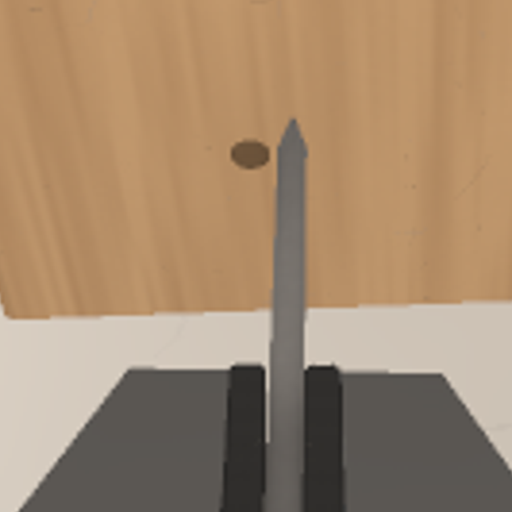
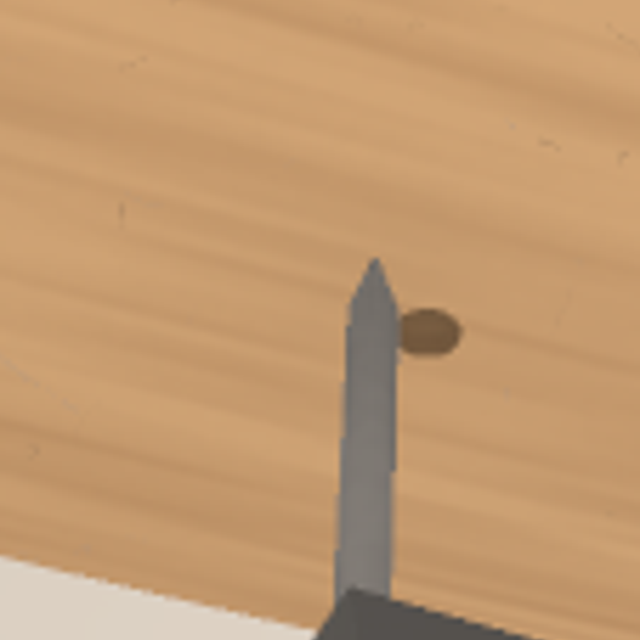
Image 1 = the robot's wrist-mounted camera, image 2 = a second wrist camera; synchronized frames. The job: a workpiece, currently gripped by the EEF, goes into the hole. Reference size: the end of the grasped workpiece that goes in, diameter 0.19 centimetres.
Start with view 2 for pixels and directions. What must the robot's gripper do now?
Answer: Shift the workpiece 2.1 mm right and 4.0 mm away from the camera. Then slide it straight in.
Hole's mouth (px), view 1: (250, 154)
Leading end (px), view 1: (293, 119)
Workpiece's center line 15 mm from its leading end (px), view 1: (288, 291)
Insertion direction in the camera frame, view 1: [0.01, -0.64, 0.76]
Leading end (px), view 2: (375, 260)
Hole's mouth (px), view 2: (427, 333)
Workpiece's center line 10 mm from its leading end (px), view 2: (368, 451)
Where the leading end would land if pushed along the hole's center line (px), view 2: (375, 257)
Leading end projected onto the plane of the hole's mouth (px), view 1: (293, 117)
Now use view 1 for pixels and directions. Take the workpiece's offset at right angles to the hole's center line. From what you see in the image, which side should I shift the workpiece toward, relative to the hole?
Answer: The left
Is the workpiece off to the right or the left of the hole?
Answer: It's off to the right.
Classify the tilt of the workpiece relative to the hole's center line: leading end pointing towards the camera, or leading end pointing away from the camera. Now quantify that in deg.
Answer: 0°
